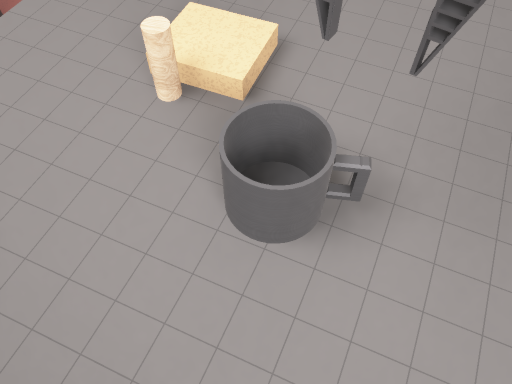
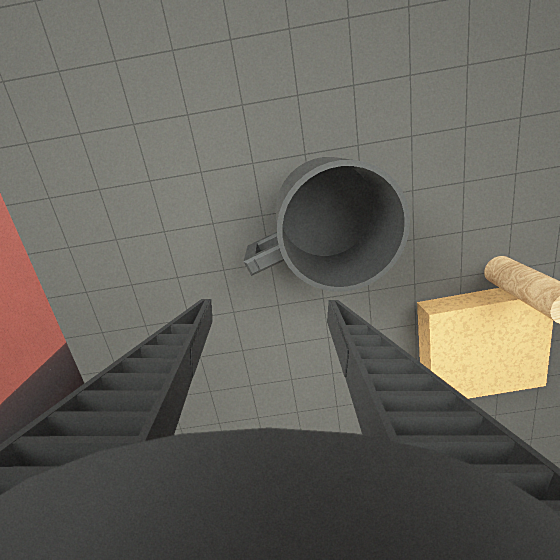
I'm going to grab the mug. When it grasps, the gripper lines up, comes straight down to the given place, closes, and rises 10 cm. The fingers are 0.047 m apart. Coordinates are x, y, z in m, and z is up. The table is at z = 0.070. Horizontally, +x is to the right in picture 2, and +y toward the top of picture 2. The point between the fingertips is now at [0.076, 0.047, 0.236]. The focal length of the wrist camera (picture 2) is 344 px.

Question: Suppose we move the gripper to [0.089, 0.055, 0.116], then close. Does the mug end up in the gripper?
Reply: Yes.

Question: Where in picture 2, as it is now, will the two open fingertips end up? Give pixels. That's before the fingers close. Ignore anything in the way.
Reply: [256, 226] and [321, 227]

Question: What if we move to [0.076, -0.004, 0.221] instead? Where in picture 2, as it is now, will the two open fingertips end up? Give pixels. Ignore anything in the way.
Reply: [224, 389] and [318, 390]

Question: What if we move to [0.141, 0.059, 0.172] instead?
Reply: [344, 241] and [425, 242]

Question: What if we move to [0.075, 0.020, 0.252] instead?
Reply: [207, 390] and [327, 390]

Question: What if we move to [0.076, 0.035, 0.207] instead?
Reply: [223, 307] and [317, 308]

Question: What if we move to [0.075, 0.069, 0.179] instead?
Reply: [224, 227] and [312, 228]

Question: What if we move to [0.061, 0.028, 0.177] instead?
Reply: [205, 296] and [285, 296]

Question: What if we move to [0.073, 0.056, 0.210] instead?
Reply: [214, 268] and [314, 269]

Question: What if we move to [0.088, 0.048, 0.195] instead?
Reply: [247, 273] and [338, 274]
